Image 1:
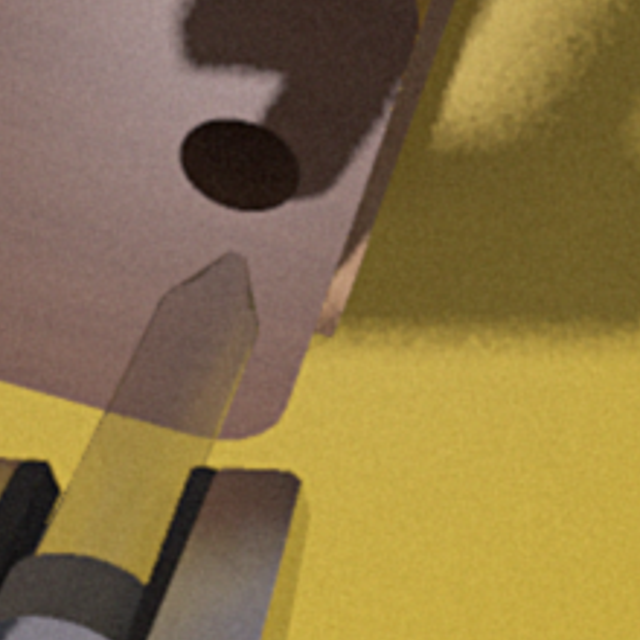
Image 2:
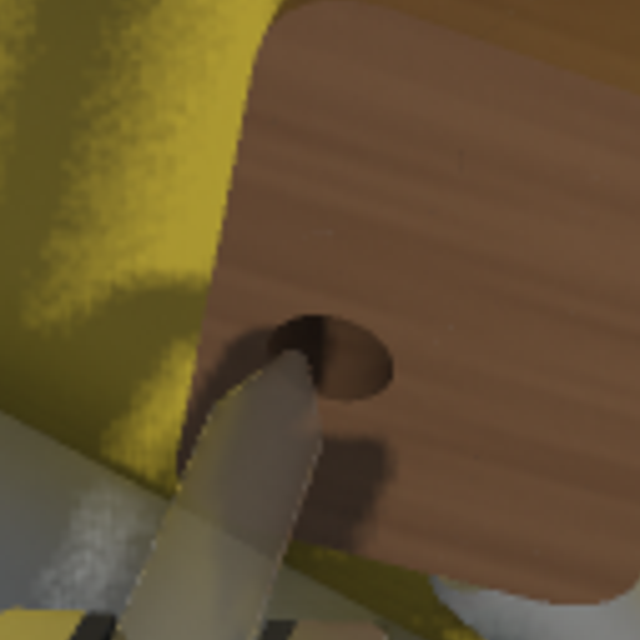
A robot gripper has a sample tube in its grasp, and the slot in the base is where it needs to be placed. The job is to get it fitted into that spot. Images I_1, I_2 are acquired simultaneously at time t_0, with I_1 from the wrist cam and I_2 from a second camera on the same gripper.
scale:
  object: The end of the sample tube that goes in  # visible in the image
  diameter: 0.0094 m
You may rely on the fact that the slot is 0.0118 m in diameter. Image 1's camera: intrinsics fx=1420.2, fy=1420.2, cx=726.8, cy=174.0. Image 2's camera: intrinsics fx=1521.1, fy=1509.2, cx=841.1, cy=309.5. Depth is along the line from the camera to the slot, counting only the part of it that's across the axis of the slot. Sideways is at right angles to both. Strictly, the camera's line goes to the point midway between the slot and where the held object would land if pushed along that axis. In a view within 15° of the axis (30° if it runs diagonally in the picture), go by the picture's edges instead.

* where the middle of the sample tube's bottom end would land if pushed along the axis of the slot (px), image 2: (314, 309)
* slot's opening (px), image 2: (331, 359)
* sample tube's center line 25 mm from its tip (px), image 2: (205, 586)
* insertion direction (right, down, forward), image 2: [0.02, -0.69, 0.73]

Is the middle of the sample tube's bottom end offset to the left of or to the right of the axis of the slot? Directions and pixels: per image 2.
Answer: left

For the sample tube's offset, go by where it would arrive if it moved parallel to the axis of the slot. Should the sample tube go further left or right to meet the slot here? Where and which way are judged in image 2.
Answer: right
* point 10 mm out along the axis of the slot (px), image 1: (208, 231)

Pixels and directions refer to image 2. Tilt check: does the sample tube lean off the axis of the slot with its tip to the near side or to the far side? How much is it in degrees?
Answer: far side, 0.9°

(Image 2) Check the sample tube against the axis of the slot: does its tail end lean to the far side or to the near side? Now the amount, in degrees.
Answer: near side, 0.9°
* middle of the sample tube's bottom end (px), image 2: (294, 359)
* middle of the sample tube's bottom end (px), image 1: (235, 260)
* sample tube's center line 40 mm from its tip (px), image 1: (76, 614)
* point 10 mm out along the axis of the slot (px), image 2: (302, 437)

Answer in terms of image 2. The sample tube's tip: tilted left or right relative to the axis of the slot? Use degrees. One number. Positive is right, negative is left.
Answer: -0.1
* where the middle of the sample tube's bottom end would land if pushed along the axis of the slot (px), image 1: (253, 218)
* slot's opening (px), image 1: (239, 166)

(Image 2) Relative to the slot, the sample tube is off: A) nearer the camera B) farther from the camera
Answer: A

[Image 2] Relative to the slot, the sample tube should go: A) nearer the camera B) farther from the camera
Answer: B

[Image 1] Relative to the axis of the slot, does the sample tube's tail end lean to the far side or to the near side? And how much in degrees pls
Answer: far side, 0.9°

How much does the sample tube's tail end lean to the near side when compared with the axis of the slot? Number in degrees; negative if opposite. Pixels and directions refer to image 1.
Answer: -0.9
